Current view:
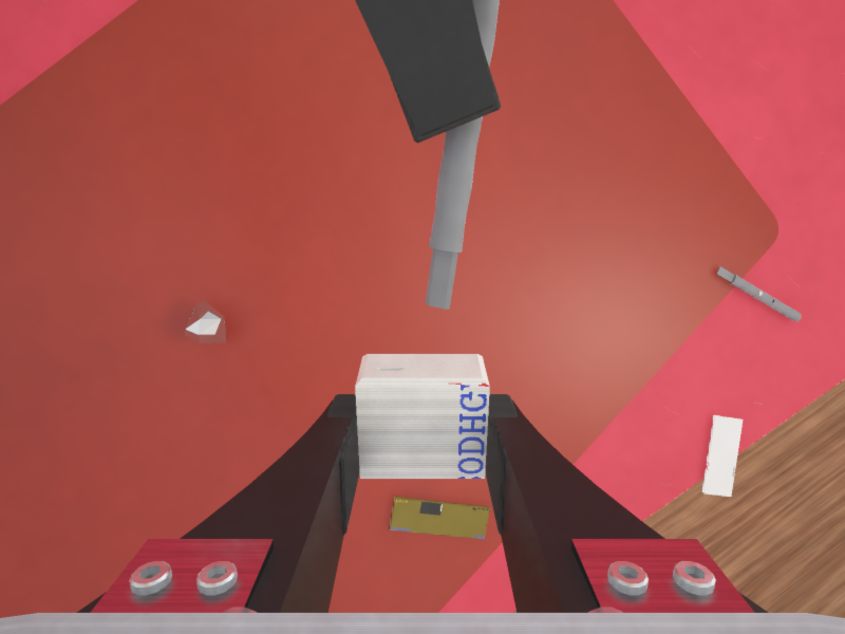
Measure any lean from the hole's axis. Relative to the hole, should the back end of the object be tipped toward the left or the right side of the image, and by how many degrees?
Toward the left side, 8 degrees

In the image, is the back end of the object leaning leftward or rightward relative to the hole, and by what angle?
Rightward, 8°

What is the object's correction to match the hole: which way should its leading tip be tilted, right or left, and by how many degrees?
Right, 8 degrees

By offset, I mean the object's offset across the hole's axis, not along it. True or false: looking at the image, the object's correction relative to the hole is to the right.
False

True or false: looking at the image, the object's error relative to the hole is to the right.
True

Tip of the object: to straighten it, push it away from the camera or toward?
Away

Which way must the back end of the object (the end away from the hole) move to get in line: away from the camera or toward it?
Toward it
